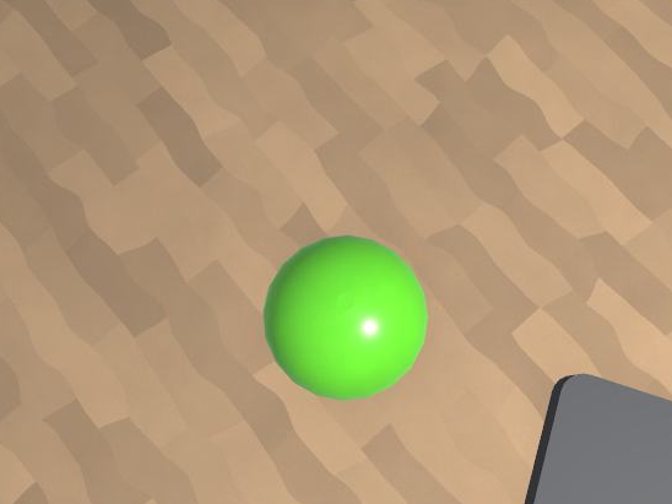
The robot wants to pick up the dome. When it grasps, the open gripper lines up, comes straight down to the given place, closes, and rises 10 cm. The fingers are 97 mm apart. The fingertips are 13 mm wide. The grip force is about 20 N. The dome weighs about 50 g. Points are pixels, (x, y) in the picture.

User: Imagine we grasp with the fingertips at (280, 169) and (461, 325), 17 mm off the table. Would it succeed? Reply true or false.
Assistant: false
